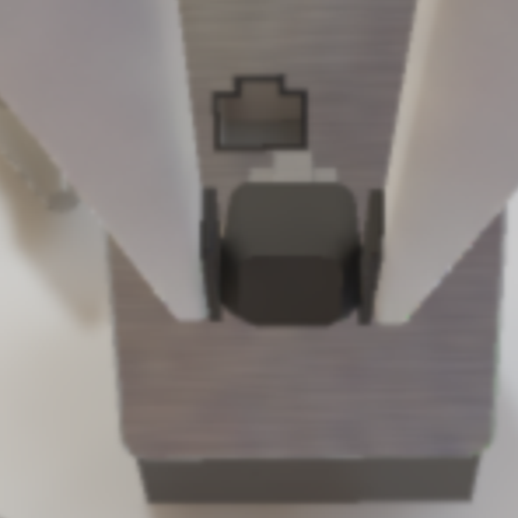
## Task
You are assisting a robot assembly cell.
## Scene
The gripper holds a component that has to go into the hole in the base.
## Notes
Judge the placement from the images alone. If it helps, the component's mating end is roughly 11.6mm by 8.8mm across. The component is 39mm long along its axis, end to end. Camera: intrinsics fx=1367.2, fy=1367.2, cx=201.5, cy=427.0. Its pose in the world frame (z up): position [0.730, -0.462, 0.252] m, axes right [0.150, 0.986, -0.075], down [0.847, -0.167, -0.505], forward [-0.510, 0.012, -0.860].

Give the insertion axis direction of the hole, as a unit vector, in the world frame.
[-0.82, 0.15, -0.55]
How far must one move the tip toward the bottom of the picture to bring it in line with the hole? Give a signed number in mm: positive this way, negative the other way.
-4
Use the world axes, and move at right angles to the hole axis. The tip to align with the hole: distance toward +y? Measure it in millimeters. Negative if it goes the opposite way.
-4
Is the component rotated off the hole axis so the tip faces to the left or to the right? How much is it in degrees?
0°
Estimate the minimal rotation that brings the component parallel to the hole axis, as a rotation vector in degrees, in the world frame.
[0, 0, 0]
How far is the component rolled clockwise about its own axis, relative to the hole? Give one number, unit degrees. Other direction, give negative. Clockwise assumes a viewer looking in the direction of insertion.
2
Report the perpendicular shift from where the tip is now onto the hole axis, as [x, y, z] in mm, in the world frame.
[-3.1, -4.4, 3.4]
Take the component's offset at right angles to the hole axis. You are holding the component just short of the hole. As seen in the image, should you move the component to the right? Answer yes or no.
No
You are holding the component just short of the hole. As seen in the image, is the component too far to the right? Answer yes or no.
Yes
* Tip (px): [292, 191]
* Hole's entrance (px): [260, 121]
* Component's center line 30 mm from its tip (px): [290, 265]
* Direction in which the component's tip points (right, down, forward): [0.07, -0.44, 0.89]
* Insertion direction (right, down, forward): [0.07, -0.44, 0.89]
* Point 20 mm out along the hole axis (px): [256, 156]
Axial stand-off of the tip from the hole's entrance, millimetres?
Unclear when looking along the axis: probably 13 to 35 mm. A side view would settle it.
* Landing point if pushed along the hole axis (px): [293, 147]
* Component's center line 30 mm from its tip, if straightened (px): [290, 265]
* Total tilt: 0°
